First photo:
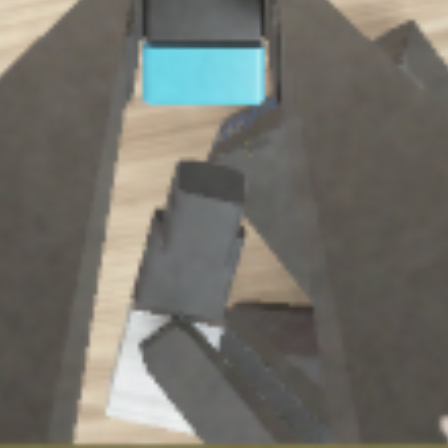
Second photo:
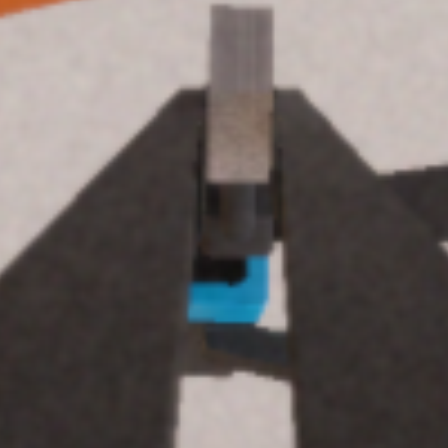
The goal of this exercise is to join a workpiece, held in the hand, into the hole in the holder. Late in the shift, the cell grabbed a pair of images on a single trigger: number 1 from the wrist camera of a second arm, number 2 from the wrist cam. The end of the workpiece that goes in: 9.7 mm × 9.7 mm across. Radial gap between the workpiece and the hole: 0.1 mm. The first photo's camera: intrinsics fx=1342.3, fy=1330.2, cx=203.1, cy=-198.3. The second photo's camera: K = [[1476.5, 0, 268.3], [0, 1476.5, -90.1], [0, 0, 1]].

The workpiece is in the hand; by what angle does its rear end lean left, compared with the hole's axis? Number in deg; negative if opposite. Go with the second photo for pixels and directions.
10
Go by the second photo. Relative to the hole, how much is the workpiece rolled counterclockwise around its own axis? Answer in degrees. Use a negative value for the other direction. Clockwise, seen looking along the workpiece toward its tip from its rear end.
-1
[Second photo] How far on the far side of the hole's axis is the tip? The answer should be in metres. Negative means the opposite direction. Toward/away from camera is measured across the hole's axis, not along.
0.000
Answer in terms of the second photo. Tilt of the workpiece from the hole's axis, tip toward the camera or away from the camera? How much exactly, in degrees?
Toward, 11°
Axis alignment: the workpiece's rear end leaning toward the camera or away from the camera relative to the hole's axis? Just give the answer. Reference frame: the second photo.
Away
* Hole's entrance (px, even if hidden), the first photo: [203, 85]
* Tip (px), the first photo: [211, 180]
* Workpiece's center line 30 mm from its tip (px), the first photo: [160, 370]
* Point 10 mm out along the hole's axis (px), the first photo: [203, 157]
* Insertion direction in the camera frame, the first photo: [0.00, -0.99, -0.12]
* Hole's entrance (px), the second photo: [212, 248]
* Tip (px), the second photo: [238, 226]
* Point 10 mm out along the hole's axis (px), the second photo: [221, 224]
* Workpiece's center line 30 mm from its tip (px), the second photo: [240, 81]
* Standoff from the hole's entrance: 0.012 m
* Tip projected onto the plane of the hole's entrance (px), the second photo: [227, 257]
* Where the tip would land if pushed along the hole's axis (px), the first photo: [211, 90]
